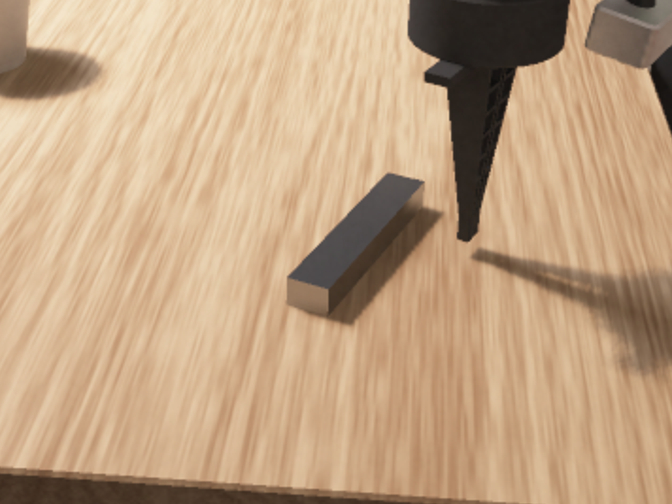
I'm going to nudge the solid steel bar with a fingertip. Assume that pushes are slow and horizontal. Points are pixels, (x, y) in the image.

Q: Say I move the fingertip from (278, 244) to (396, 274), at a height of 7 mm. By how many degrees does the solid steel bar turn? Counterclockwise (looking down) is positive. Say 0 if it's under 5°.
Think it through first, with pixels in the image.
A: In the image, it goes mostly right.
The center of mass is at (359, 239).
The push's line passes below the center of mass.
Pushing right, below the center of mass, turns it counterclockwise.
Answer: 39
